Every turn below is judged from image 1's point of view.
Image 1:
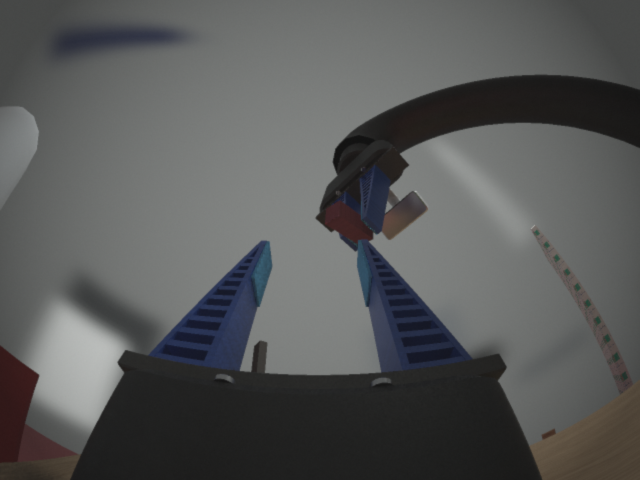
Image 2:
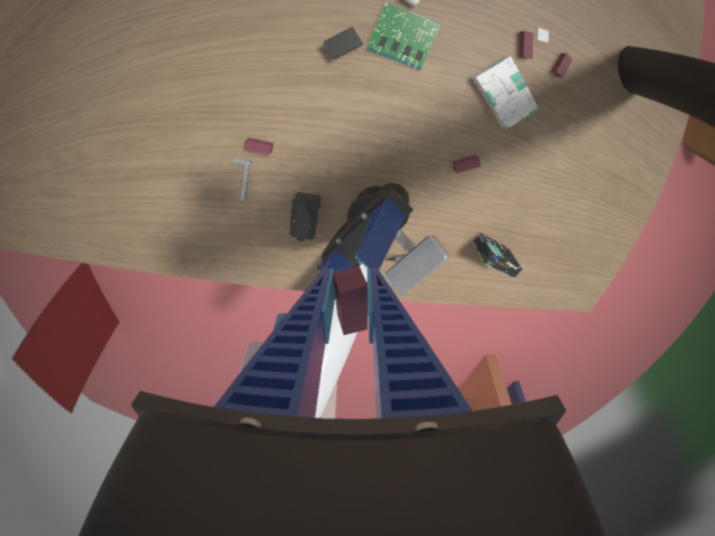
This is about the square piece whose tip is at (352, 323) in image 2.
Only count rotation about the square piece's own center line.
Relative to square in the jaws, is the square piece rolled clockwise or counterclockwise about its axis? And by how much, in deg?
Clockwise, 16.7°
